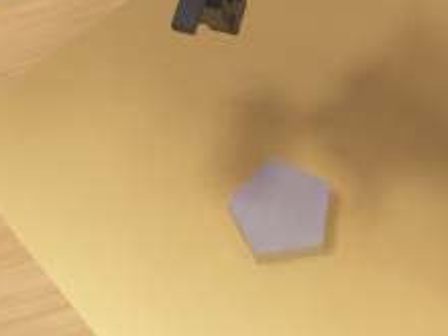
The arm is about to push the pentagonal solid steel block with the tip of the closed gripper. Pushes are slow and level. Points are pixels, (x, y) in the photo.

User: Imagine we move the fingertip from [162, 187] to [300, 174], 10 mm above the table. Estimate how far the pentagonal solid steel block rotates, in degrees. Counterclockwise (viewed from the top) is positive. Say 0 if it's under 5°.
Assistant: -30
